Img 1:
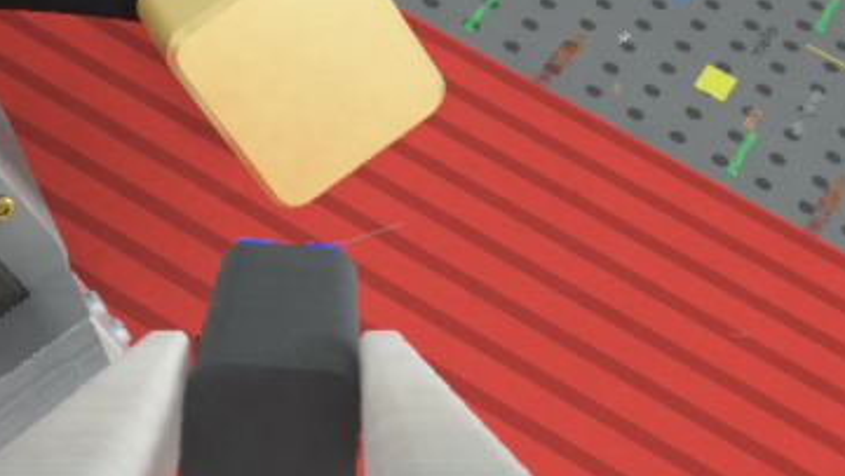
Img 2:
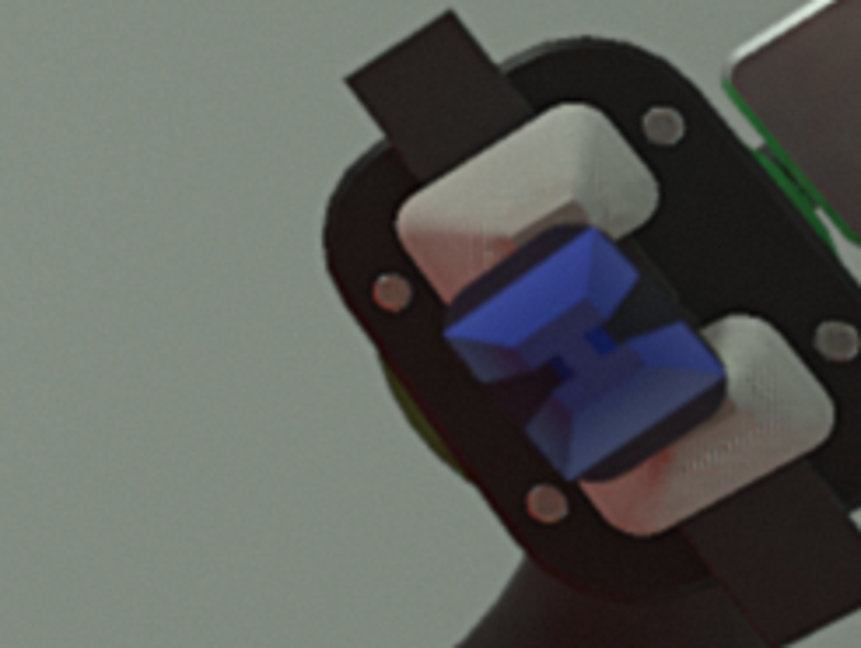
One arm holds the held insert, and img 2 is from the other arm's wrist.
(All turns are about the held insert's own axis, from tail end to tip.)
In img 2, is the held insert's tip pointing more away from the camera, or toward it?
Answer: toward
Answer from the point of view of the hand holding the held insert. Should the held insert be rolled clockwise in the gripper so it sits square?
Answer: no
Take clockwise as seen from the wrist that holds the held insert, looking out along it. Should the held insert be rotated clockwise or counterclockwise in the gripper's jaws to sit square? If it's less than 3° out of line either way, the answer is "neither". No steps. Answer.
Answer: counterclockwise
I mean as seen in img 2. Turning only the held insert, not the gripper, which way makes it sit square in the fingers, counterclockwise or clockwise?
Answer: clockwise
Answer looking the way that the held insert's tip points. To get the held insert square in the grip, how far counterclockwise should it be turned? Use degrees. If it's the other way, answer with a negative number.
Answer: 4.3
